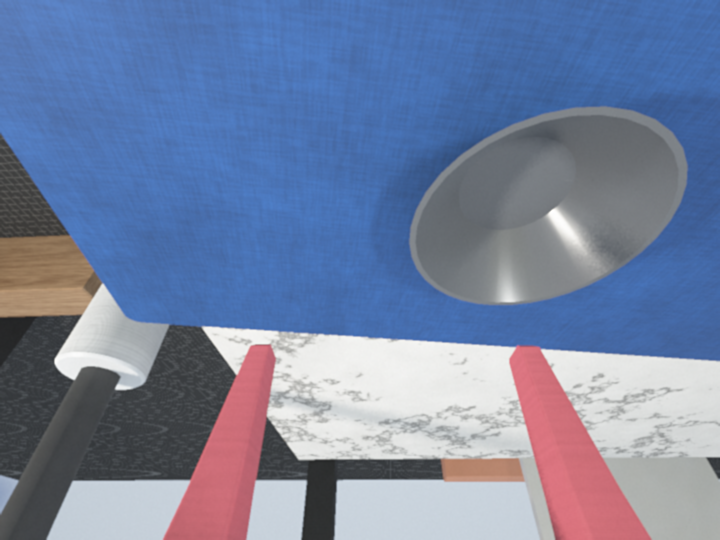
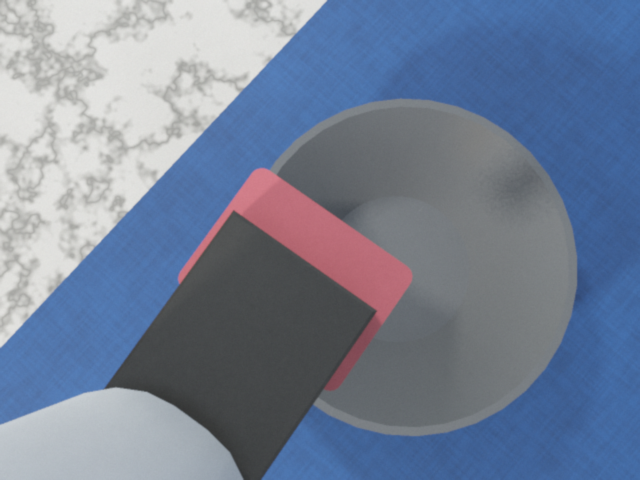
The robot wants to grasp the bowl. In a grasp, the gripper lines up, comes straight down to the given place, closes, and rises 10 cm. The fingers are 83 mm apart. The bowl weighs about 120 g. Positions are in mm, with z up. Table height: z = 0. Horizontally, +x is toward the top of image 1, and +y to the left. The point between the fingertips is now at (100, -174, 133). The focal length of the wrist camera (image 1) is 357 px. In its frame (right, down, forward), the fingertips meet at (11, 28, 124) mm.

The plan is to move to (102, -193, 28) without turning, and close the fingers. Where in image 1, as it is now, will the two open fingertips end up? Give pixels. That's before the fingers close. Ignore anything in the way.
(340, 174) and (495, 174)

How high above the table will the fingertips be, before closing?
28 mm

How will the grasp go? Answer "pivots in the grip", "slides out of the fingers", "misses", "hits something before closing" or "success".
pivots in the grip

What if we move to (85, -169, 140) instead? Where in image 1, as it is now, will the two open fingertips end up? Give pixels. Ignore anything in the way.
(262, 389) and (489, 391)

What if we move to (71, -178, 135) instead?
(295, 389) and (500, 391)

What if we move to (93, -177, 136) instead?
(282, 368) and (516, 370)

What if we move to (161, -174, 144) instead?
(208, 253) and (628, 254)
